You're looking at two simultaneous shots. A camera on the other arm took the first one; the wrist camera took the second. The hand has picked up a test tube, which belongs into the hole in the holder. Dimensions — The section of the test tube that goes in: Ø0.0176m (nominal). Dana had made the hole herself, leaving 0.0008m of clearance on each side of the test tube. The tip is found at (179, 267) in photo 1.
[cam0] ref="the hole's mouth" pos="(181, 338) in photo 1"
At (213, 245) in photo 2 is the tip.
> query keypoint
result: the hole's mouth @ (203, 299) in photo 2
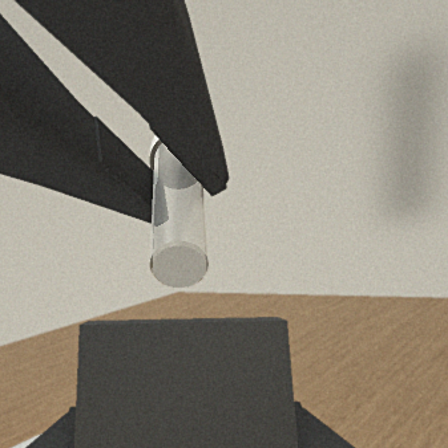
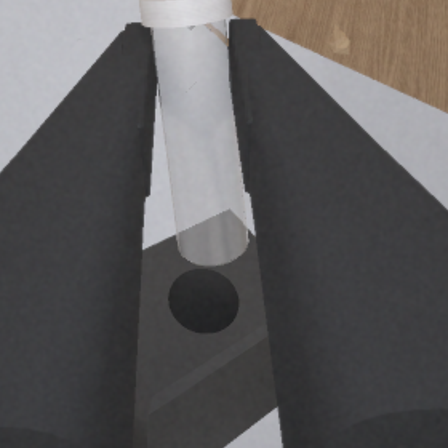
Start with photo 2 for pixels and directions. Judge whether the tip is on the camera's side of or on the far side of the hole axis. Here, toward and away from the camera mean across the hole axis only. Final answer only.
Camera's side
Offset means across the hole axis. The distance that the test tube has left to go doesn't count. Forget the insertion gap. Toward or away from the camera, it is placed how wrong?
Too much toward the camera
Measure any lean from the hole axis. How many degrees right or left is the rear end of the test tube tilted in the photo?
12.1° left.
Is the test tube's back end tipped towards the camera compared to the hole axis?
No
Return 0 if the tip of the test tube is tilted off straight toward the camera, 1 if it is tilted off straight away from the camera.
0
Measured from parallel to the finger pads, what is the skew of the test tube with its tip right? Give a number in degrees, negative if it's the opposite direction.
4.3
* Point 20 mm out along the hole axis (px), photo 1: (180, 276)
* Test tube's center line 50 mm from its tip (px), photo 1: (178, 174)
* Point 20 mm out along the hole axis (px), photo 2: (209, 246)
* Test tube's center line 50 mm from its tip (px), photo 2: (191, 51)
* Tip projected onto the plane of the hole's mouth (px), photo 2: (206, 304)
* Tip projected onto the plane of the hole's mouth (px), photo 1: (180, 336)
